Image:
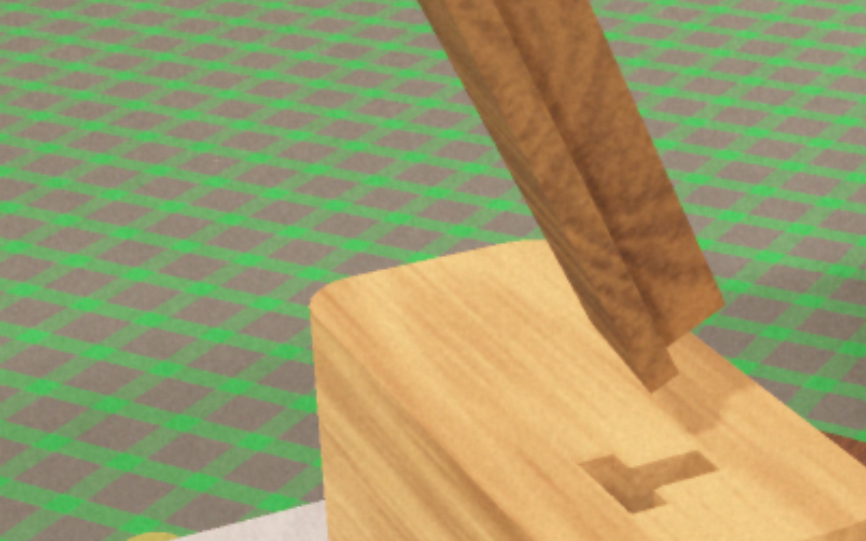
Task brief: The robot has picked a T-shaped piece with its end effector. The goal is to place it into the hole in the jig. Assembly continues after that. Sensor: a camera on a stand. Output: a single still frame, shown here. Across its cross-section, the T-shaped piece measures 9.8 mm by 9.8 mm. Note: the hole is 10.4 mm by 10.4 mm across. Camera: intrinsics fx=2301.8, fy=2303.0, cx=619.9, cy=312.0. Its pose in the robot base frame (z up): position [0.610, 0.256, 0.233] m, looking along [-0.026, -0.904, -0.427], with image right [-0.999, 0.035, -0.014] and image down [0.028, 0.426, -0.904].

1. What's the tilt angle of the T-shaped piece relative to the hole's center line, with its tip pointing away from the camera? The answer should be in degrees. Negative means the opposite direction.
29
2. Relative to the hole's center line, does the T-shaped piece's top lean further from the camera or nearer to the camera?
nearer
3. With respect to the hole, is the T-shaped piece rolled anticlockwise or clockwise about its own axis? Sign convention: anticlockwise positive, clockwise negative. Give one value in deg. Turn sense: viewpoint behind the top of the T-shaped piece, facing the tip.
0
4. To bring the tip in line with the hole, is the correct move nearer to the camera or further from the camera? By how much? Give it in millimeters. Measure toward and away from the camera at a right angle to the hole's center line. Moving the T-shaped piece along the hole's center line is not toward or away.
nearer, 0.6 mm
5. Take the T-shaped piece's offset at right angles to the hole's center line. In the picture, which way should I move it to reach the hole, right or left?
left
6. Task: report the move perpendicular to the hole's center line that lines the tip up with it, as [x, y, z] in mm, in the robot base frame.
[1.1, 0.5, 0.0]
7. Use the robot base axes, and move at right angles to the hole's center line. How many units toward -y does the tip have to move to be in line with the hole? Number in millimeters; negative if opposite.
-0.5
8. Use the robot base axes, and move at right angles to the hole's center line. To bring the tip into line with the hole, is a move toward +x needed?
yes
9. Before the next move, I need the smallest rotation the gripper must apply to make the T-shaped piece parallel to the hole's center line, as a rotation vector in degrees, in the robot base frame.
[28, -18, 0]
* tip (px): (669, 328)
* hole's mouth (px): (657, 469)
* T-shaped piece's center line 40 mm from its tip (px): (517, 19)
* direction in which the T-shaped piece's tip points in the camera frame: [0.29, 0.55, 0.78]
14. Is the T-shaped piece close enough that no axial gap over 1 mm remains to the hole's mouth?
no
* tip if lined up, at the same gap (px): (656, 331)
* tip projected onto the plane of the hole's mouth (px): (670, 466)
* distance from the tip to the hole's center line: 1.2 mm
